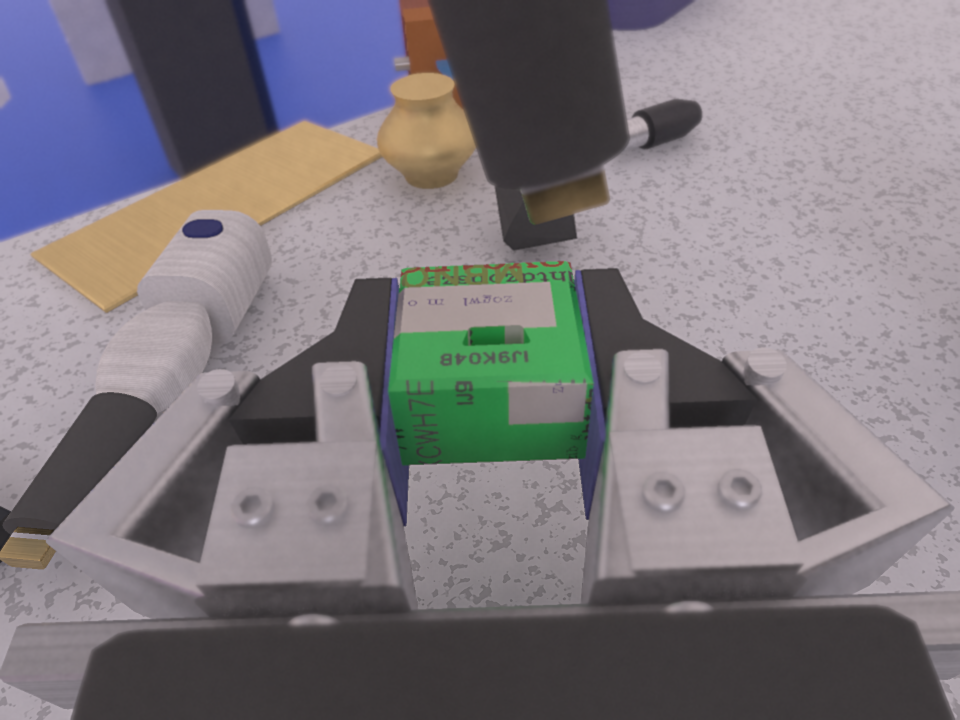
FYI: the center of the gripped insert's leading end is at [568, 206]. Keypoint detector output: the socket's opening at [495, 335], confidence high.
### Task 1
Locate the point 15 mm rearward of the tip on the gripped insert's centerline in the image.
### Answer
[535, 70]

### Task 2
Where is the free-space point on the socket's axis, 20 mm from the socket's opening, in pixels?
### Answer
[492, 202]

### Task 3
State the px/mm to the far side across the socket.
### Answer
5.1

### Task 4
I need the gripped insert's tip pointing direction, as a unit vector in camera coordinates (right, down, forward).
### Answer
[0.29, 0.69, 0.67]

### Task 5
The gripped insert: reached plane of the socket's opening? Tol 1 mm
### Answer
No

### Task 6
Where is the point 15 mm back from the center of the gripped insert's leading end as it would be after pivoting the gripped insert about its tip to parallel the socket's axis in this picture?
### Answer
[576, 63]

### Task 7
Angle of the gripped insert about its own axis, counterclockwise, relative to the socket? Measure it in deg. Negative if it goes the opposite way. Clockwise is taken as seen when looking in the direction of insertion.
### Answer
2

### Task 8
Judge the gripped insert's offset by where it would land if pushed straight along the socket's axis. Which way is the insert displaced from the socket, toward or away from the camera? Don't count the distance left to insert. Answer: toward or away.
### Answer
toward

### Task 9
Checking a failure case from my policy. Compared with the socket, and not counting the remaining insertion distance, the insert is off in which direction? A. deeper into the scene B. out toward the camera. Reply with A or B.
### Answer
B

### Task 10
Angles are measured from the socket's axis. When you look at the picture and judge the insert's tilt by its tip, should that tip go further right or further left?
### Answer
The tip should go further left.

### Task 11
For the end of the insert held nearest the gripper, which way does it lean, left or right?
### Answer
left
